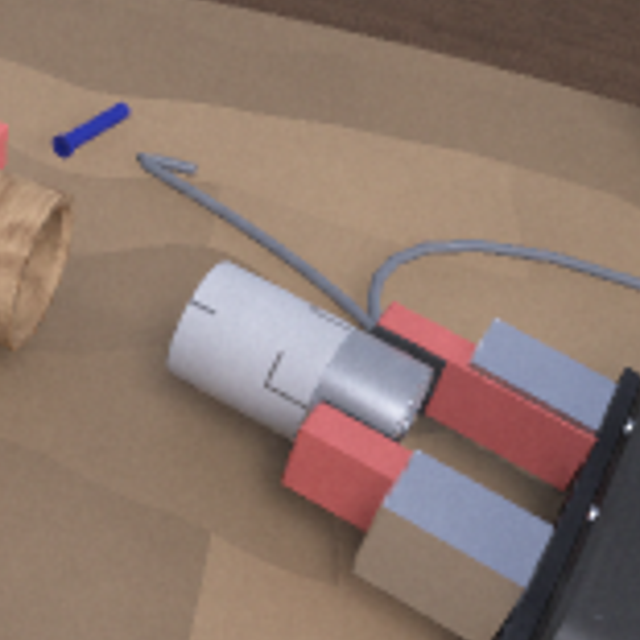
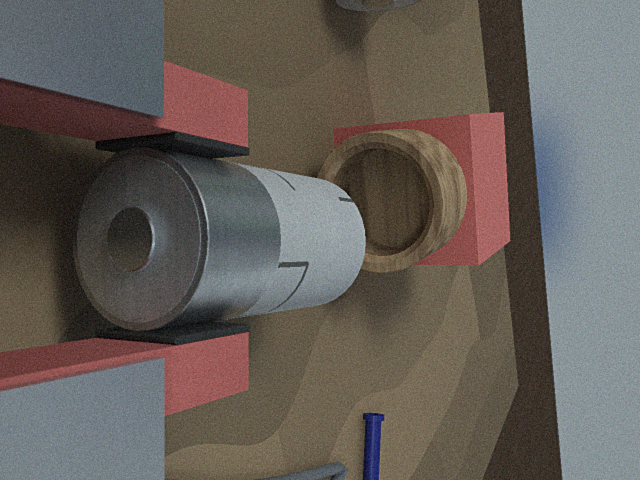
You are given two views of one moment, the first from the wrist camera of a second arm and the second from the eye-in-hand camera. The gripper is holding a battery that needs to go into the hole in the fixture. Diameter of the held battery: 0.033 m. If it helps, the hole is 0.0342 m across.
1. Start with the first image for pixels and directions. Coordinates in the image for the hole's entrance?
(44, 271)
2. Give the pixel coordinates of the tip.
(199, 317)
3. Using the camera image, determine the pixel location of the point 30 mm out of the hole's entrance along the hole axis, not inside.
(148, 309)
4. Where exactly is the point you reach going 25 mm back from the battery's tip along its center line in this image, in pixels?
(281, 361)
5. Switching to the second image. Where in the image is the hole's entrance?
(375, 203)
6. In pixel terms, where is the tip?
(308, 241)
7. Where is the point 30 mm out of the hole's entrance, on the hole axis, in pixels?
(330, 218)
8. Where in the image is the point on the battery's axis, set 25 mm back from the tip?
(252, 241)
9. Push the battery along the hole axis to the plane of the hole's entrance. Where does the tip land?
(375, 216)
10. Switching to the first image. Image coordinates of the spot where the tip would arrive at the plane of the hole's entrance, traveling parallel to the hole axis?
(50, 263)
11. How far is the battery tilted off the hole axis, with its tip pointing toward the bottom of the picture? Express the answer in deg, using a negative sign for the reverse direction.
-7
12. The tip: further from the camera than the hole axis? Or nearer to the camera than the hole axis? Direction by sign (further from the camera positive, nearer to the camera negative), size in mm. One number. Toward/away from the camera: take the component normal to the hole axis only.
3
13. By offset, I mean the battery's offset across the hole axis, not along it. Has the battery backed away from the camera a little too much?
Yes
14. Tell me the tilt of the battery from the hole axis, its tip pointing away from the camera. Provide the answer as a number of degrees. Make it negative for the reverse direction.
8
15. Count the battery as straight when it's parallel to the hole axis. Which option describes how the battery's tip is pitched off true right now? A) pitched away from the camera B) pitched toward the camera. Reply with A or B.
A
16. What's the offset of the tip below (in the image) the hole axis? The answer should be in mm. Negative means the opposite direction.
-3
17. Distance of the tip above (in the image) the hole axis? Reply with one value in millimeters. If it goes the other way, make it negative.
3
